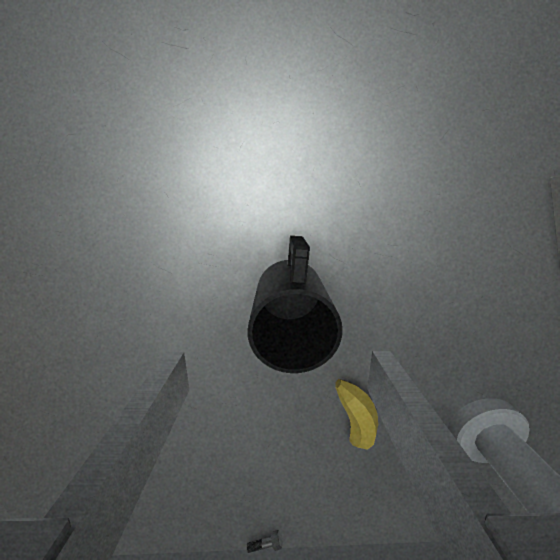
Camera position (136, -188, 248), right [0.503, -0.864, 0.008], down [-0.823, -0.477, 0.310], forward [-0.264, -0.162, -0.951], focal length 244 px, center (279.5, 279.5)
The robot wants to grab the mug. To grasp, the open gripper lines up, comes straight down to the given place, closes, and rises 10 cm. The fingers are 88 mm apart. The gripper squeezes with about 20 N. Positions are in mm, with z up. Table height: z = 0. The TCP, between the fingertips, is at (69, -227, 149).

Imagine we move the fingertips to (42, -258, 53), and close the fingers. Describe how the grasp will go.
It's held firmly, and lifts cleanly.

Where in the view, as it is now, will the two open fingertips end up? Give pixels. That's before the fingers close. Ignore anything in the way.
(244, 335) and (341, 334)

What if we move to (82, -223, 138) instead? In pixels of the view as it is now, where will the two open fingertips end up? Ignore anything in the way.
(197, 333) and (369, 332)

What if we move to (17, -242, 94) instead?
(203, 379) and (318, 378)

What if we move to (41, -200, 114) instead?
(149, 347) and (288, 347)

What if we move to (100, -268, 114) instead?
(289, 323) and (432, 322)

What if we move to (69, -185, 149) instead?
(103, 331) and (295, 330)

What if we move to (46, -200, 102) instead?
(161, 331) and (291, 330)

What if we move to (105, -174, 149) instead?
(103, 250) and (317, 250)
